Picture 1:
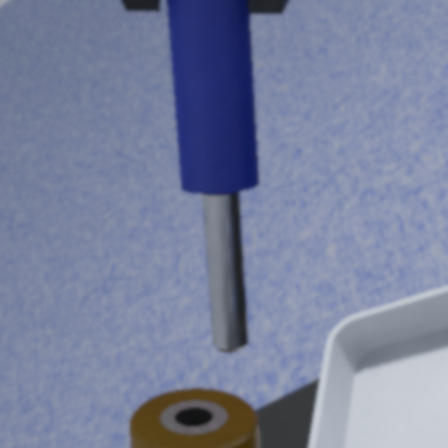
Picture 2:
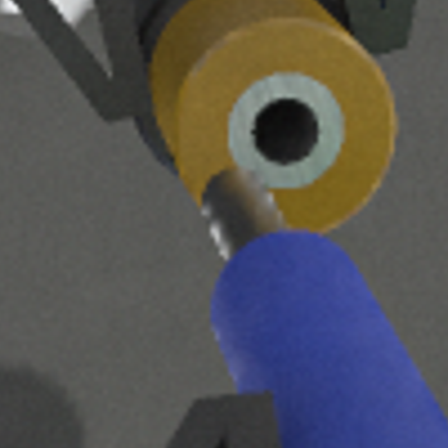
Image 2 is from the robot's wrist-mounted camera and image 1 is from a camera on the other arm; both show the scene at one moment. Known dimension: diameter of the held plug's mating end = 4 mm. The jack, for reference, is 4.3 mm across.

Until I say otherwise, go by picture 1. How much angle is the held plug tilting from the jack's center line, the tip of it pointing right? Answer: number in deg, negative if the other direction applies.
2

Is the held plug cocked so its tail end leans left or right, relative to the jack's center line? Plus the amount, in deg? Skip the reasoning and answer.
Left, 2°
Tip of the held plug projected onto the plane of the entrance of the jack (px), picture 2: [220, 170]
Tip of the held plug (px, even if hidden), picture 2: [233, 195]

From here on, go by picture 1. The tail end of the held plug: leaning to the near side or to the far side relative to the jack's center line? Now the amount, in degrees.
Far side, 6°

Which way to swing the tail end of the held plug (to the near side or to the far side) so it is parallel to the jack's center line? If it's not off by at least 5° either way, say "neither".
Near side
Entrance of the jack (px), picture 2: [285, 131]
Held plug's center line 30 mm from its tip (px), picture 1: [212, 69]
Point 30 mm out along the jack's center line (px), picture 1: [184, 152]
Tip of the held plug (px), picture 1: [231, 348]
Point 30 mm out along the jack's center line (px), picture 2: [360, 244]
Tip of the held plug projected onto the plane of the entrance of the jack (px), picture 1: [232, 407]
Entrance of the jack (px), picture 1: [193, 417]
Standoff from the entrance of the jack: 7.3 mm

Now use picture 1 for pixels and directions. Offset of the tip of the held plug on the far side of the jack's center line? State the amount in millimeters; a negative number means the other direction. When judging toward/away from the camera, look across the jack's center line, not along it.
2.0
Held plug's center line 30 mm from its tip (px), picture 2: [332, 394]

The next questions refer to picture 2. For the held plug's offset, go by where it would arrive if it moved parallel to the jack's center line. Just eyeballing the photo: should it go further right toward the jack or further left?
It should go further right.

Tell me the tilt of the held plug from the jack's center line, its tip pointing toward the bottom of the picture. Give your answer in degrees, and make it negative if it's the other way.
-6

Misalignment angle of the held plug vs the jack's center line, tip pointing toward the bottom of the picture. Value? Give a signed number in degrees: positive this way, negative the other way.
-6
